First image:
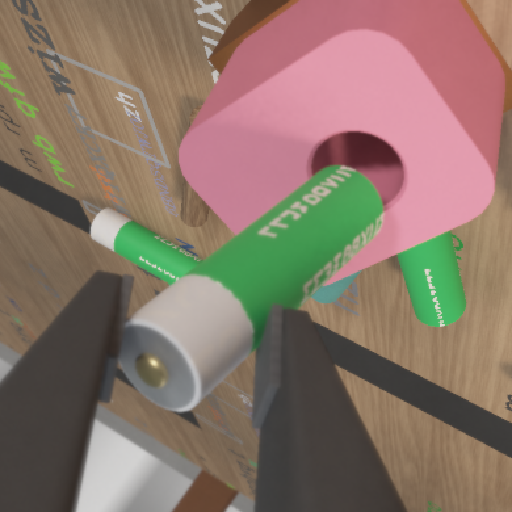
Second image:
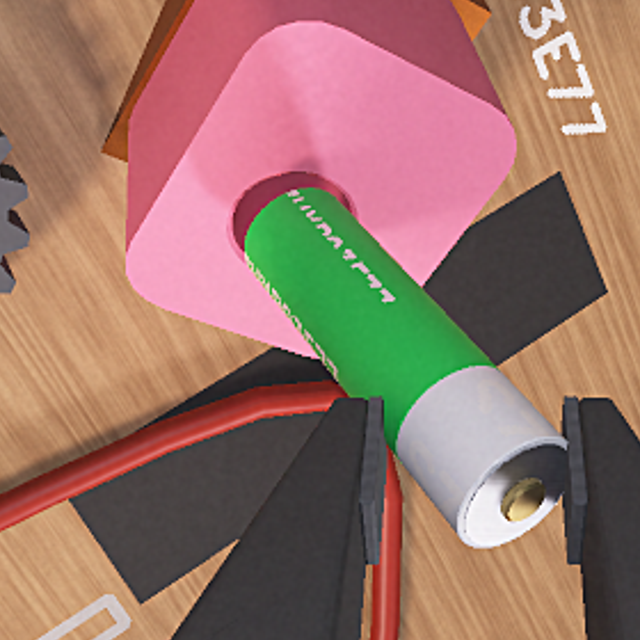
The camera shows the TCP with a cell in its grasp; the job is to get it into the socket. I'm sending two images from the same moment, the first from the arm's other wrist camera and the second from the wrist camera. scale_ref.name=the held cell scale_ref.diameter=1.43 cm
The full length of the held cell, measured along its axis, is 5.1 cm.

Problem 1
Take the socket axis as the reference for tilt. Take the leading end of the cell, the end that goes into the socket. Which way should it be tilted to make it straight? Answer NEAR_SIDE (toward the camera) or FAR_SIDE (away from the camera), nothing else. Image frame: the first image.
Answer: NEAR_SIDE
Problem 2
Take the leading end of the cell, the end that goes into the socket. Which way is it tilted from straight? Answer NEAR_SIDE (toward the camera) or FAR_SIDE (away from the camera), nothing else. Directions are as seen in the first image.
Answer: FAR_SIDE
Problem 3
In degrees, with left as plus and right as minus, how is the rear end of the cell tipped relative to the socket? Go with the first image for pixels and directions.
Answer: +20°
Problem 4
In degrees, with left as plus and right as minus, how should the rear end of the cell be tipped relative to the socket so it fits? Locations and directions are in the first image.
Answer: -20°
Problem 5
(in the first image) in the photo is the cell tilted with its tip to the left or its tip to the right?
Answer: right
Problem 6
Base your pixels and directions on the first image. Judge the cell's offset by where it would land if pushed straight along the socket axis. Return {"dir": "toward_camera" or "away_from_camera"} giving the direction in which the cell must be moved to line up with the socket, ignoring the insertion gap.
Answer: {"dir": "toward_camera"}
